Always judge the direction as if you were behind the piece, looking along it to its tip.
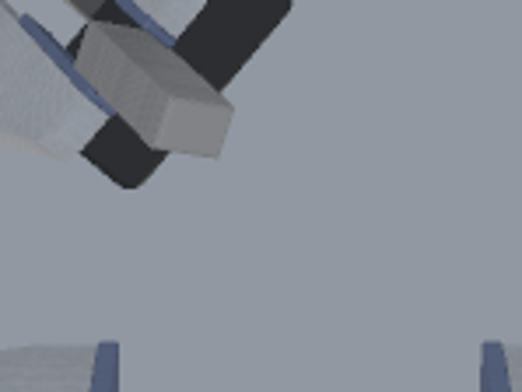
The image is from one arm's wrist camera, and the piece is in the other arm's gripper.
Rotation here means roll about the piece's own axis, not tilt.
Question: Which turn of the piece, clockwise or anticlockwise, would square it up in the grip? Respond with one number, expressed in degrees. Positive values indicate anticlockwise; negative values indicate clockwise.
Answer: 25
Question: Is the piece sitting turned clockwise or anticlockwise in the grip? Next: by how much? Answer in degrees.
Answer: 25 degrees clockwise
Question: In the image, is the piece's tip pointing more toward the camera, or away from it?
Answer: Toward
